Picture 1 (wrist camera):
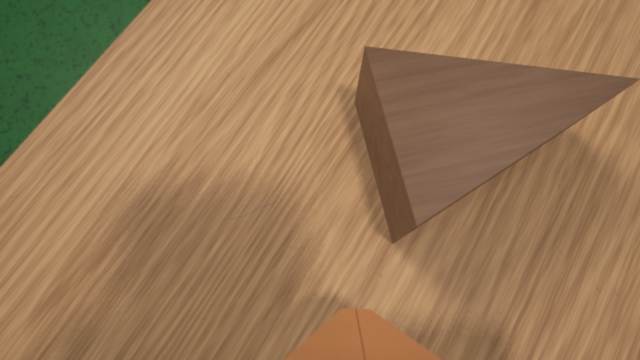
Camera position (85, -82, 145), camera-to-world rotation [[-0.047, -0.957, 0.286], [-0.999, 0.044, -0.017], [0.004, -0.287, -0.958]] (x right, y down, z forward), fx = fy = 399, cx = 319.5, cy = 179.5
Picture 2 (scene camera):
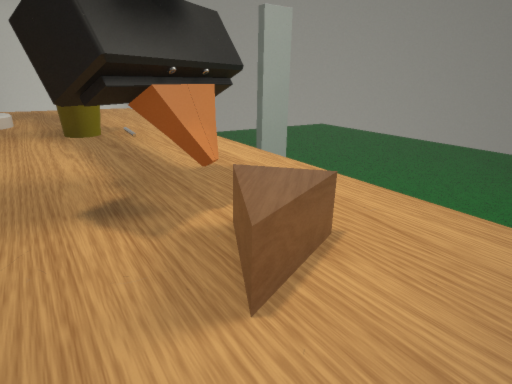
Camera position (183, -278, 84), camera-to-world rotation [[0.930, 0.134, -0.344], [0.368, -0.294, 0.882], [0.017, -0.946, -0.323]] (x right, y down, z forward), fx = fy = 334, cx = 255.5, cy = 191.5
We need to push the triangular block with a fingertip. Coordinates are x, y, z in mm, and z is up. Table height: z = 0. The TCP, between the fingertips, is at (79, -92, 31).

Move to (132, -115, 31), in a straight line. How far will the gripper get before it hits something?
About 30 mm

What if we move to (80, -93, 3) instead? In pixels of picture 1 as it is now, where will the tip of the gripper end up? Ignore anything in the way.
(352, 314)

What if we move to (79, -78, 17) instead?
(304, 320)

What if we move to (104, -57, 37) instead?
(223, 233)
